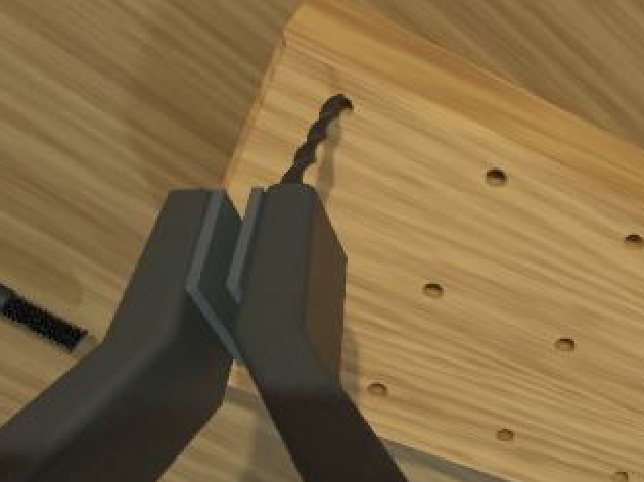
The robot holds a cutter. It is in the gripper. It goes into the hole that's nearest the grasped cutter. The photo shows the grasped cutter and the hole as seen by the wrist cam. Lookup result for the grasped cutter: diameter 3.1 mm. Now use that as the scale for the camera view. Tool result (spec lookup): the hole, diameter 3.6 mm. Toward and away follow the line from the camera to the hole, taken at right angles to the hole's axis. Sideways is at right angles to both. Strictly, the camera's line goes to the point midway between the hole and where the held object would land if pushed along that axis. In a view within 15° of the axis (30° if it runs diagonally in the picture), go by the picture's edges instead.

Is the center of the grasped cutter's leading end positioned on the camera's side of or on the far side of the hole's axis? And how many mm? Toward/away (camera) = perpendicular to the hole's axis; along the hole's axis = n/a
camera's side, 1.0 mm
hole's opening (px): (340, 107)
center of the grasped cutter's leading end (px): (337, 100)
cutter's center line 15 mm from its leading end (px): (314, 142)
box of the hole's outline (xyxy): [328, 97, 351, 117]
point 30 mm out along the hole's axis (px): (292, 199)

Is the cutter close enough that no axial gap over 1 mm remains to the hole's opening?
yes
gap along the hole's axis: 0.1 mm
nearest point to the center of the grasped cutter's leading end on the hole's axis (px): (340, 107)
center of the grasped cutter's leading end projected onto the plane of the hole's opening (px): (337, 99)
